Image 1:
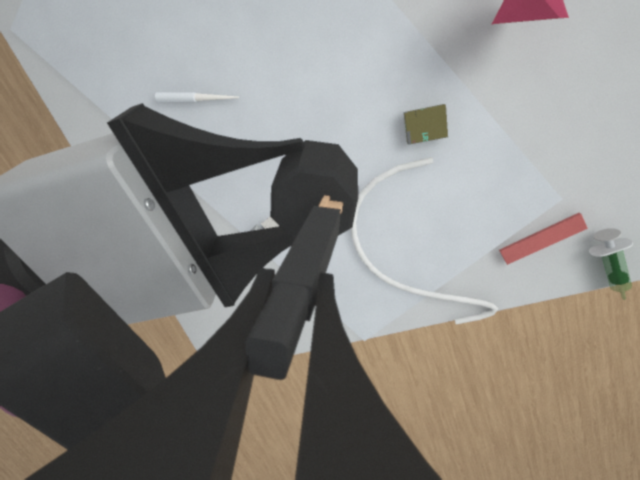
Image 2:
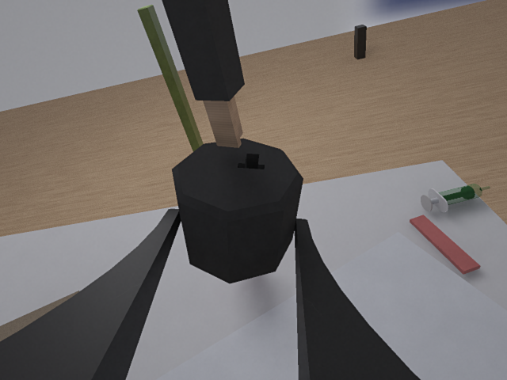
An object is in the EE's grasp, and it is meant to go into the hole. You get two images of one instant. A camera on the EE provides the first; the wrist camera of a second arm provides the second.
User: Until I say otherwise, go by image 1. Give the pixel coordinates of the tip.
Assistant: x=333, y=205
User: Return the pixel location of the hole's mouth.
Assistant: x=325, y=215
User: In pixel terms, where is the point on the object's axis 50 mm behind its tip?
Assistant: x=299, y=282
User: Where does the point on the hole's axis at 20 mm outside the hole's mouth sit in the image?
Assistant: x=321, y=248
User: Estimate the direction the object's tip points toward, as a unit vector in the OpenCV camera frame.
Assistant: [0.19, -0.44, 0.88]
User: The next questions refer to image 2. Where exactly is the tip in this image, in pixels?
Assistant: x=233, y=140
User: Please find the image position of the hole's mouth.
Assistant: x=251, y=160
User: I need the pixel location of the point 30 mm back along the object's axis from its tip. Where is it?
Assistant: x=200, y=16
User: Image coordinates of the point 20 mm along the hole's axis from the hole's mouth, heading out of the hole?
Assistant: x=254, y=86
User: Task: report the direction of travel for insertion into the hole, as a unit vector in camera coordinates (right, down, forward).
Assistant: [-0.03, 0.76, 0.65]
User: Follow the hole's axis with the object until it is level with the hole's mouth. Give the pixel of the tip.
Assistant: x=233, y=150
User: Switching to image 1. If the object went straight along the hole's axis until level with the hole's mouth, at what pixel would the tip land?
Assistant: x=333, y=200
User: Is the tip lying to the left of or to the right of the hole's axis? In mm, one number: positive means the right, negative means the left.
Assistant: +2.3
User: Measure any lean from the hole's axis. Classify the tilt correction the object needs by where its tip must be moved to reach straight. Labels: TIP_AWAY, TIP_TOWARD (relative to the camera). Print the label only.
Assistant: TIP_TOWARD
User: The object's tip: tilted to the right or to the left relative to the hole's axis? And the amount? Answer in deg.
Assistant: right, 7°
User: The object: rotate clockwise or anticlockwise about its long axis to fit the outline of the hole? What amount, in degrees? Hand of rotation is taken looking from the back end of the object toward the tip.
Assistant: anticlockwise, 19°
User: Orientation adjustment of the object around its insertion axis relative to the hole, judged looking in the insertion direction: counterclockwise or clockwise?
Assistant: counterclockwise
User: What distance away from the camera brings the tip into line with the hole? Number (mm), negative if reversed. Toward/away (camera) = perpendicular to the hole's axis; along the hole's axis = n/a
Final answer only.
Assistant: +6.9
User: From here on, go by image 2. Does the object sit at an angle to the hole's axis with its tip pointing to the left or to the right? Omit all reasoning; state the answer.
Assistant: right
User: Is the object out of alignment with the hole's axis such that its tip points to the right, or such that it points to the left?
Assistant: right
